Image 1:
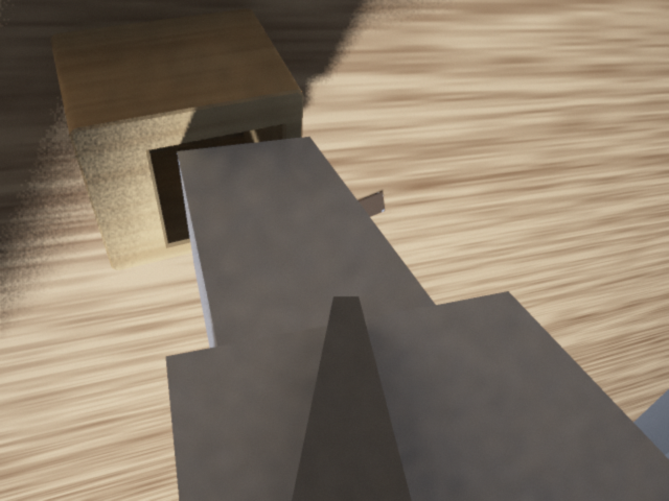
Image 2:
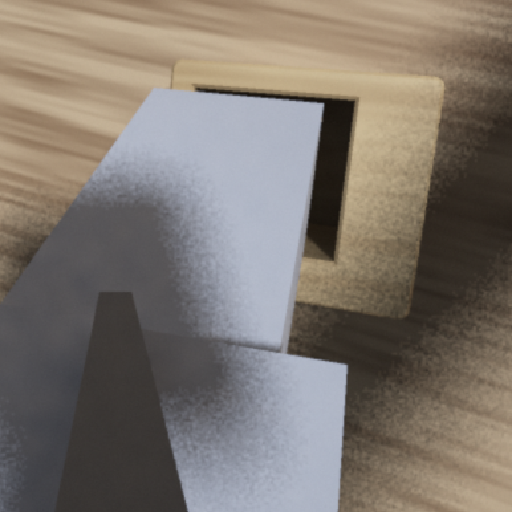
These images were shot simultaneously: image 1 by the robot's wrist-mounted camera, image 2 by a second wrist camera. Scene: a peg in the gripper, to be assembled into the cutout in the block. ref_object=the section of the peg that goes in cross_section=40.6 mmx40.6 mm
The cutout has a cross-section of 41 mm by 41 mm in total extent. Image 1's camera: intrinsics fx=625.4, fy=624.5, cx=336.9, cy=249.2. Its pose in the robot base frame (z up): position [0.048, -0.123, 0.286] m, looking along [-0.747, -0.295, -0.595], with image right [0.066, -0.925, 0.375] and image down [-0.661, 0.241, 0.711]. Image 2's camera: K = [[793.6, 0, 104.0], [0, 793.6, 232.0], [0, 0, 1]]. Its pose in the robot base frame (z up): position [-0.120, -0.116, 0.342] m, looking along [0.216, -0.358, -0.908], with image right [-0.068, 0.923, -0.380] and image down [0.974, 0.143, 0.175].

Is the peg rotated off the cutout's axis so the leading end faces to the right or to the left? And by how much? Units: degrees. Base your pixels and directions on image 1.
Right, 1 deg
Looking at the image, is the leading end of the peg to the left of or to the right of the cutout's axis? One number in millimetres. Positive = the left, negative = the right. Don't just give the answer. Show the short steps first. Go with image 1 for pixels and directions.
Leading end at (250, 203), cutout at (223, 188)
Gap along the axis ≈ 8.7 mm
Pushed straight in, it lands at (242, 186)
Its miss has a component of 18.7 px to the right
Scale that way ≈ 3.08 px/mm
Offset = 18.7 / 3.08 = 6.1 mm
So: -6.1
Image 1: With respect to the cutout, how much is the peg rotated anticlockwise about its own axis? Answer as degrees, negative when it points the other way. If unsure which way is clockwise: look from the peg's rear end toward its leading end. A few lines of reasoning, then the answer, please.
Across its leading end, its midline runs from (186, 212) to (311, 195)
Matched to the cutout, that would run from (186, 214) to (311, 193)
So it's rolled about 2° clockwise
So: -2
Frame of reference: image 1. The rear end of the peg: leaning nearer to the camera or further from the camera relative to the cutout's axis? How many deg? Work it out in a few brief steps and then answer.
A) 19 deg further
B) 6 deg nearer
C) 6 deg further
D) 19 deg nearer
If it were straight, the peg would be seen about 46° from end-on
It's seen about 27° from end-on
Its rear end leans 46 - 27 = 19° nearer to the camera, so its leading end points further from the camera
So: D
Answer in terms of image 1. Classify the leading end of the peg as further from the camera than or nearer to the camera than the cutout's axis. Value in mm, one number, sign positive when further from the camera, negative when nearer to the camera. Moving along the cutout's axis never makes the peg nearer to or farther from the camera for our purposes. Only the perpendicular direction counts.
2.1
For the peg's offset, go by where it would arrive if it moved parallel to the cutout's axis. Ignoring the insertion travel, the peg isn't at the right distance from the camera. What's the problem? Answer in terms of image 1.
It's too far from the camera.
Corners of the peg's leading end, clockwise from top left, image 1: (176, 151), (309, 136), (313, 248), (194, 267)
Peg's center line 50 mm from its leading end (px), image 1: (284, 286)
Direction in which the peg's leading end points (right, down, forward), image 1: [-0.29, -0.48, 0.83]
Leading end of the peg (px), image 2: (230, 171)
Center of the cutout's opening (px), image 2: (262, 173)
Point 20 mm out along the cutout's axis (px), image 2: (245, 182)
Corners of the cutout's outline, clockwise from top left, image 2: (193, 87), (355, 100), (333, 262), (179, 239)
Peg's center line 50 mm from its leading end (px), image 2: (190, 278)
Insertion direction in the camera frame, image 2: [0.38, -0.17, 0.91]
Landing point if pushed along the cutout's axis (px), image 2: (238, 168)
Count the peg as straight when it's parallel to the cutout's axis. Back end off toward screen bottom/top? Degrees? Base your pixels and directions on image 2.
Toward screen bottom, 19°
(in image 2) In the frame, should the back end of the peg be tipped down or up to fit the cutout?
up
